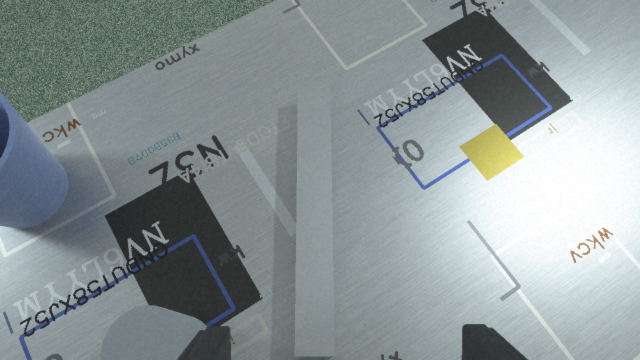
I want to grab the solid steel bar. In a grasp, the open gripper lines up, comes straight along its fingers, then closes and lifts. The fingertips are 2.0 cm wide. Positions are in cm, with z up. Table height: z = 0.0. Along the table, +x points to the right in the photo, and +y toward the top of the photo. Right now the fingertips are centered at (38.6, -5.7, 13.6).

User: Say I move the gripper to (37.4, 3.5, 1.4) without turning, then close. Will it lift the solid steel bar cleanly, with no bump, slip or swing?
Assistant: Yes.

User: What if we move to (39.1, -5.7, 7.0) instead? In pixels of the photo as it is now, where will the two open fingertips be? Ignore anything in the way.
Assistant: (264, 357) and (430, 356)

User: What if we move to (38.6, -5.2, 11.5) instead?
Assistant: (241, 344) and (444, 342)
